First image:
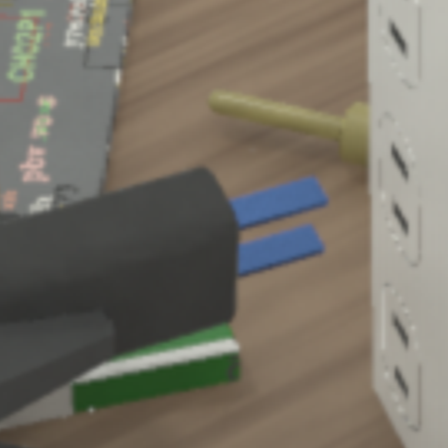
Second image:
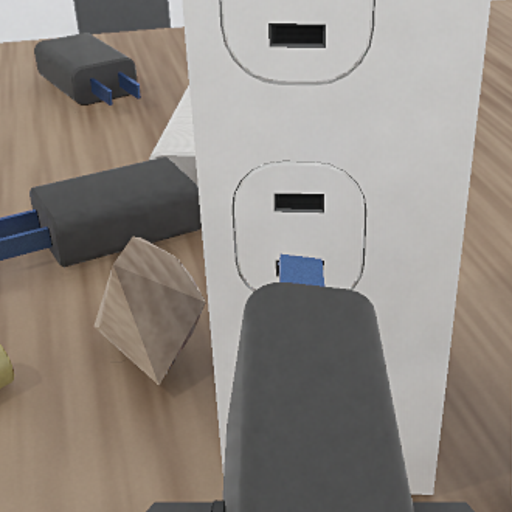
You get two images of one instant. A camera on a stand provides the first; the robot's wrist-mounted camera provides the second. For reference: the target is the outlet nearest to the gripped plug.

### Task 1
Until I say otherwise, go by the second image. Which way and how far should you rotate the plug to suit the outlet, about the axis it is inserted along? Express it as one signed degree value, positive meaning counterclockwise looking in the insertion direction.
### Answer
+10°

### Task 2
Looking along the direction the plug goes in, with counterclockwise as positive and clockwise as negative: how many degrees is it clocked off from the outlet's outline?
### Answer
-10°

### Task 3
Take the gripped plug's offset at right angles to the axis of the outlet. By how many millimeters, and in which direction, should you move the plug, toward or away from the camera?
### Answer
2 mm toward the camera

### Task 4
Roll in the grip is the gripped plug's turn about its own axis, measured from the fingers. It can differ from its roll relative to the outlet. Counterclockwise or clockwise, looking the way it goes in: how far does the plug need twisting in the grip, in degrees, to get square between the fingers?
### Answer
counterclockwise, 10 degrees

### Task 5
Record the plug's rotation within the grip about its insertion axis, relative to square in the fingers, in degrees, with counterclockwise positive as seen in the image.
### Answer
-10°

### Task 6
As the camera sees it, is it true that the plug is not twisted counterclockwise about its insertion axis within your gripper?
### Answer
Yes

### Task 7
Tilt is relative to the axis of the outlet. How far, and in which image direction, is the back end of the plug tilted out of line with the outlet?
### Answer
5° to the right

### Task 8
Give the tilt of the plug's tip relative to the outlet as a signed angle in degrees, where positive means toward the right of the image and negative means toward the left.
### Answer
-5°
